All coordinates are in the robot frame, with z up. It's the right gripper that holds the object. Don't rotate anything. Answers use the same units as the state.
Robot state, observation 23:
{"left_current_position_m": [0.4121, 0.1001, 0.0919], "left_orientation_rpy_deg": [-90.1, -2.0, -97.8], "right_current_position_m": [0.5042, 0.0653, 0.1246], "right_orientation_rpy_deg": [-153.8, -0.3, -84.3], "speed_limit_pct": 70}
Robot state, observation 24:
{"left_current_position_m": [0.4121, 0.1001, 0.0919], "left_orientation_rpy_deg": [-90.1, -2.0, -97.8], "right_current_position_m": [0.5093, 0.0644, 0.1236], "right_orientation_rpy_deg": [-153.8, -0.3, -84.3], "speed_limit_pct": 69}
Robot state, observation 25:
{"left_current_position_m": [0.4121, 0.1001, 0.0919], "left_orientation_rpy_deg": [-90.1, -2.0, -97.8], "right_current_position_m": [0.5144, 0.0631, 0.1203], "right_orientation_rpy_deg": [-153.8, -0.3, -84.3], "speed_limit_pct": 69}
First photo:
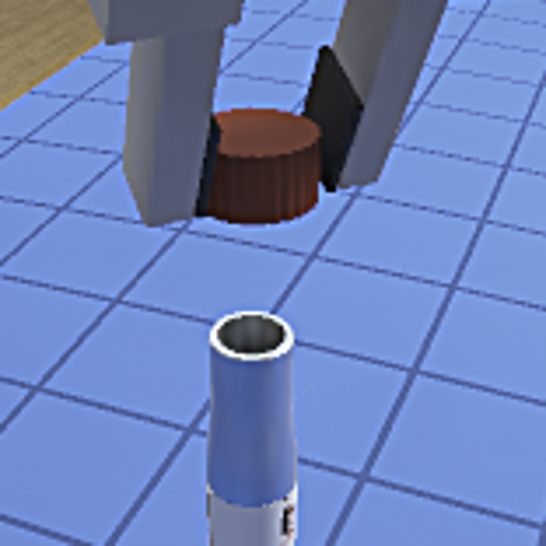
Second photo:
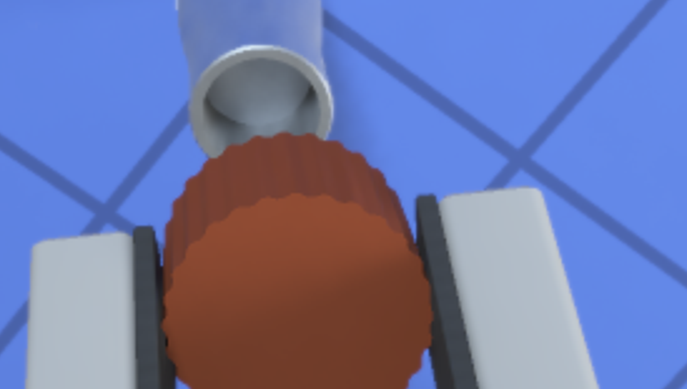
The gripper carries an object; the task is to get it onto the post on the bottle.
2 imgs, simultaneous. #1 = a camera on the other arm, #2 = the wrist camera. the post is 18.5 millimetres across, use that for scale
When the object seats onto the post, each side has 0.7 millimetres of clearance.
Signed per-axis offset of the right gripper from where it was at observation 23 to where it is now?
[0.0102, -0.0022, -0.0043]
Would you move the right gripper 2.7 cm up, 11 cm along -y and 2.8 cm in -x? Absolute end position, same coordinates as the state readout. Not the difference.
[0.4864, -0.0469, 0.1473]
